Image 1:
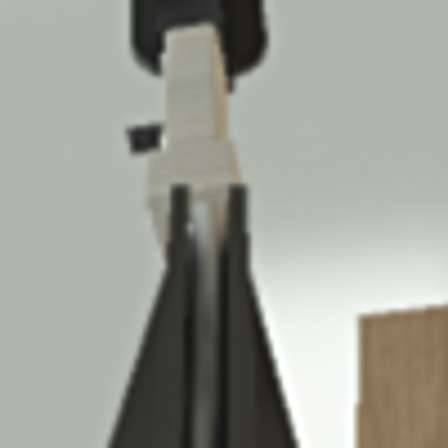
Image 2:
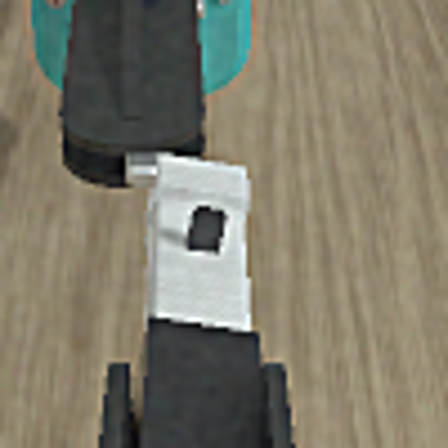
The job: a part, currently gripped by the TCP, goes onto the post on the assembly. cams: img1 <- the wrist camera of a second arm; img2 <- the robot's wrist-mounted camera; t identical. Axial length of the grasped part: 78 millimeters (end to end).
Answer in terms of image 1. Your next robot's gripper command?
Turn the part 11° counterclockwise, as seen from its back end. Move the part 1.2 mm right and 7.7 mm towards the camera. Then push it straight on.
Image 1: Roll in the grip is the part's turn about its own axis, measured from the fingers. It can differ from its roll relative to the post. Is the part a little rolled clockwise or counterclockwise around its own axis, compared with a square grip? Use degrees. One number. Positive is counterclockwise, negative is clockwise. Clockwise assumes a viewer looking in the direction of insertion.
-11
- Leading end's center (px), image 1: x=198, y=231
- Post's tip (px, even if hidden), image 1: x=209, y=216
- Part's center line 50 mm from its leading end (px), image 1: x=196, y=31
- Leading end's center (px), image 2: x=195, y=194
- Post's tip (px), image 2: x=144, y=180
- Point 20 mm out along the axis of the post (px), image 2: x=143, y=251
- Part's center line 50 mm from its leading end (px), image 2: x=196, y=405
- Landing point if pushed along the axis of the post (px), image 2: x=194, y=171
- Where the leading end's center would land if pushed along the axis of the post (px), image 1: x=197, y=265
